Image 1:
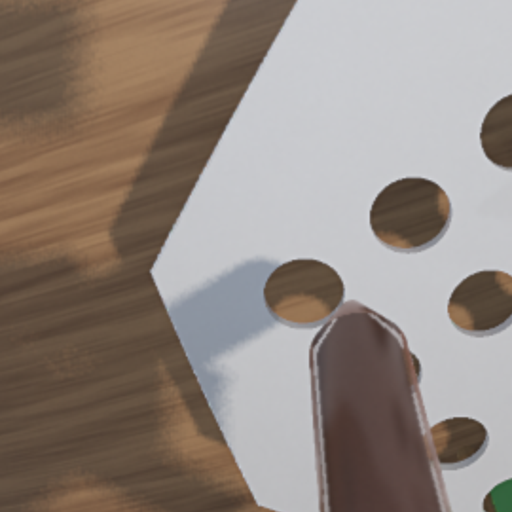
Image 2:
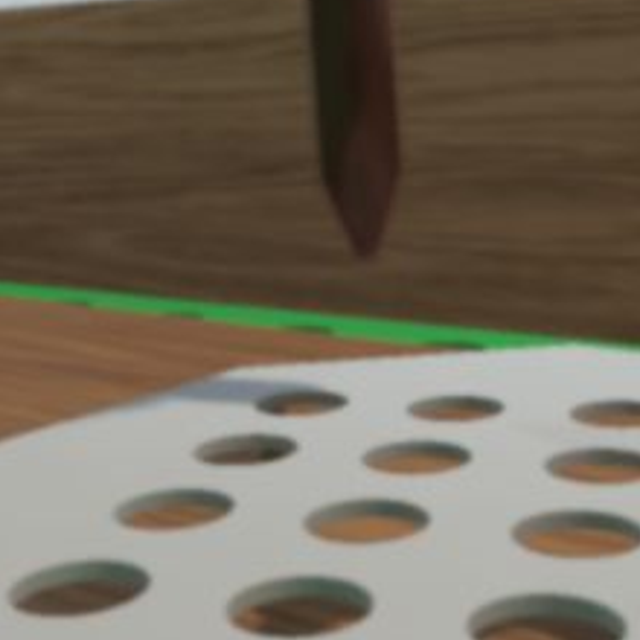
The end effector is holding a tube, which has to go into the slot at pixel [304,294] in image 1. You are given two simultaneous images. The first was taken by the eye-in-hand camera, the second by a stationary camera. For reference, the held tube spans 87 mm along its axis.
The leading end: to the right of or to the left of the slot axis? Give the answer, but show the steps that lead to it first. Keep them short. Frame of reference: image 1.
Leading end at [352, 309], slot at [304, 294]
Gap along the axis ≈ 22.0 mm
Pushed straight in, it lands at [339, 248]
Its miss has a component of 41.6 px right
Scale that way ≈ 5.54 px/mm
Offset = 41.6 / 5.54 = 7.5 mm
Final answer: right
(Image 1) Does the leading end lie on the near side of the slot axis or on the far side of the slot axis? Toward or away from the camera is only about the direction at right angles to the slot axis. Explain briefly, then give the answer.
Image 1: leading end at [352, 309], slot at [304, 294]
Image 2: leading end at [367, 260], slot at [301, 403]
Let g be the gap along the axis, d the offset away from image 1's camera, and s the offset to the right in image 1
s ≈ 7.5 mm
In image 1 it looks 3.0 mm out along the axis: 0.49 g + 0.87 d - 0.04 s = 3.0
In image 2 it looks 21.1 mm out along the axis: 0.97 g - 0.16 d - 0.2 s = 21.1
Solving: g = 21.9 mm, d = -8.5 mm
Final answer: near side
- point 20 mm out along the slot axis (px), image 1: [310, 354]
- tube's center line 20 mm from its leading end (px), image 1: [363, 385]
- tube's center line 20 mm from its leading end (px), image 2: [358, 130]
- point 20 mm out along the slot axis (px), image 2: [294, 276]
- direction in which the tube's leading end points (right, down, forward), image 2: [0.07, 0.99, 0.12]
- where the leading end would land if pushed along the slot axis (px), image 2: [373, 399]
